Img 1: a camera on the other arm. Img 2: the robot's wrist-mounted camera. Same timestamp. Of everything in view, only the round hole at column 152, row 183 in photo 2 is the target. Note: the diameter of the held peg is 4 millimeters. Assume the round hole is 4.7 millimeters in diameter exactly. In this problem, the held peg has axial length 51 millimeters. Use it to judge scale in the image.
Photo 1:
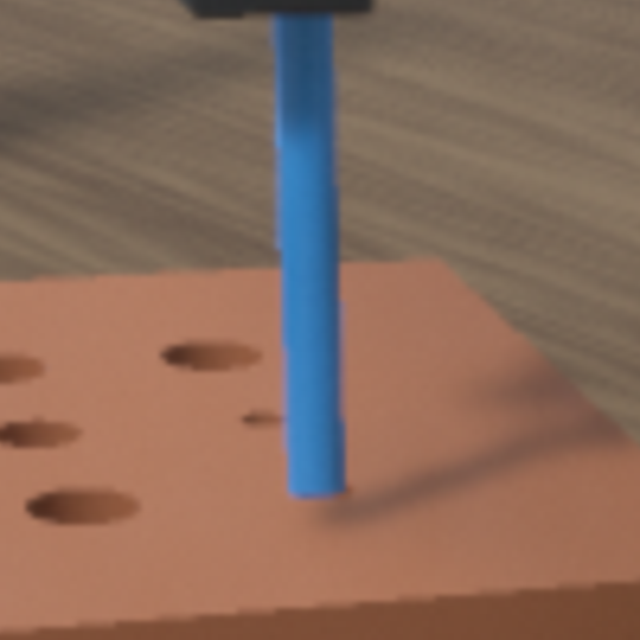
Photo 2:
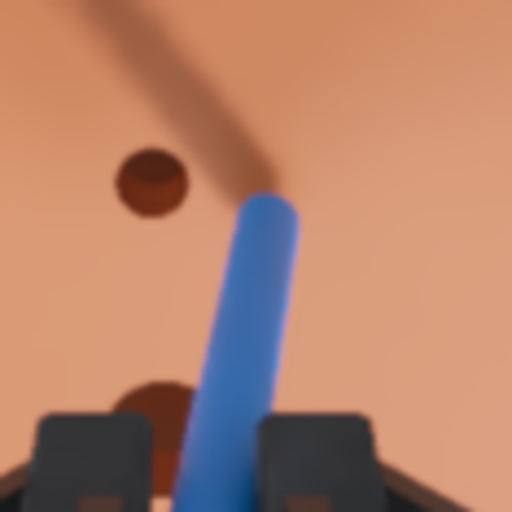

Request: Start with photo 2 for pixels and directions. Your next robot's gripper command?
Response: Tilt the held peg's rear end 5° to the right, pivoting on its leading end. Shift the held peg 7.1 mm to the left and 1.9 mm toward the viewer. Then slide it straight in.
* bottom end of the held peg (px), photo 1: (316, 489)
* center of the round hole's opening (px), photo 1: (320, 490)
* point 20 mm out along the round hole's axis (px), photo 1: (322, 214)
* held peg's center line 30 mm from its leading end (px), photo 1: (303, 51)
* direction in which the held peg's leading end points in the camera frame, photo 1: [0.00, 0.96, 0.29]
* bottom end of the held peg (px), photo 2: (267, 224)
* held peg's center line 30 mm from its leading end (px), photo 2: (226, 441)
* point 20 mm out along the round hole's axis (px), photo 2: (144, 303)
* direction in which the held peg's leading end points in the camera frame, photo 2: [0.09, -0.18, 0.98]
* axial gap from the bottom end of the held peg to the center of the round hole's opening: 2.5 mm
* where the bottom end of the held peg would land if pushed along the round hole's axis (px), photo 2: (266, 211)
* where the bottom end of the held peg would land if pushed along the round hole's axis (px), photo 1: (316, 523)
